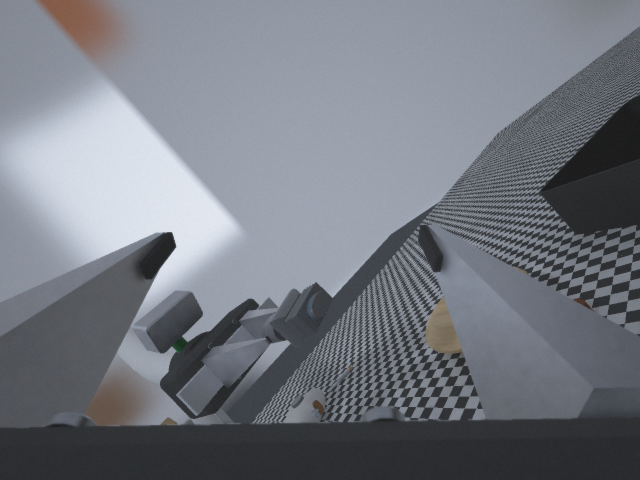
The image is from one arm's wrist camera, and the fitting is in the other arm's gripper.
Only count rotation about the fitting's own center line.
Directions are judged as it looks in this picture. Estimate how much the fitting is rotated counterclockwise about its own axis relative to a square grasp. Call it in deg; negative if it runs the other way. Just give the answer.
7

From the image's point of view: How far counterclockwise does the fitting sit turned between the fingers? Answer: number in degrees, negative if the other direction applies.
7
